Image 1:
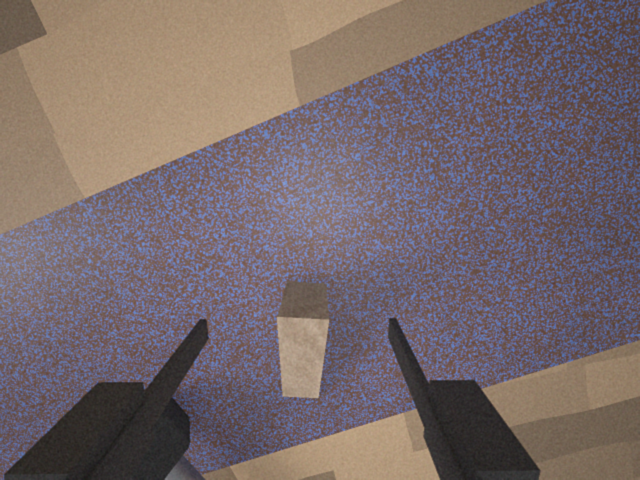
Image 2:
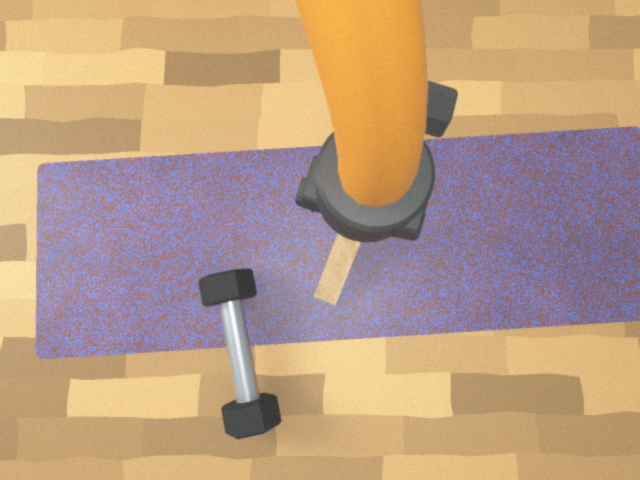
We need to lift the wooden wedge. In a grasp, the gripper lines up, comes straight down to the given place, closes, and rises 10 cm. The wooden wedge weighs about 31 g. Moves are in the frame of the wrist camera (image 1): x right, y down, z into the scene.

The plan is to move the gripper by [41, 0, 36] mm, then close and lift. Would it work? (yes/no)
no
